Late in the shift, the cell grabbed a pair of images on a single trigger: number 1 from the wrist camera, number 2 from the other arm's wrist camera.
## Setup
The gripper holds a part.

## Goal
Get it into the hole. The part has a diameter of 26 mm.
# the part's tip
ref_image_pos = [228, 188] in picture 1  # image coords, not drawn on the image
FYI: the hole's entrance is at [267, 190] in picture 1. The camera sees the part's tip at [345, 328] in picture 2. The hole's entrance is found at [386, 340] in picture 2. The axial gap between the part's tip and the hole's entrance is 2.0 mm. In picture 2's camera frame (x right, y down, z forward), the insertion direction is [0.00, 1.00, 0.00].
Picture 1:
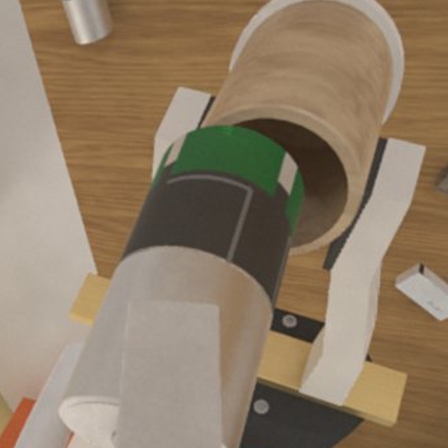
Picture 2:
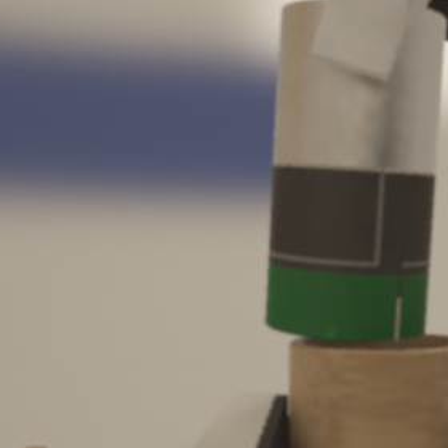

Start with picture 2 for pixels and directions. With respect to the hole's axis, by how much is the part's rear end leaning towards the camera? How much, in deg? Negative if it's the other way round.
5

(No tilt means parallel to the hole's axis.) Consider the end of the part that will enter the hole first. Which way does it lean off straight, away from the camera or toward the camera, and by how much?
Away from the camera, 5°

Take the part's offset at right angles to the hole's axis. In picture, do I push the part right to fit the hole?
Yes

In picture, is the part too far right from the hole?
No

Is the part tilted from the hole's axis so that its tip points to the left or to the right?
left

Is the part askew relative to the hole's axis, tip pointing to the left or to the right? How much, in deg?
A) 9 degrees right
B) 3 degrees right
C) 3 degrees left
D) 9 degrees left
C
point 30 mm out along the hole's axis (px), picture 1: [216, 317]
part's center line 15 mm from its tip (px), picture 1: [207, 252]
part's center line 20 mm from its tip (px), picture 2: [352, 204]
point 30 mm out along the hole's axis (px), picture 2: [386, 155]
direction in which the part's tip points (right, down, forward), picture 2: [-0.06, 0.99, 0.08]
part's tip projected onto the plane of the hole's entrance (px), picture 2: [345, 340]
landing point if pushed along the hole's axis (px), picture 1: [232, 181]
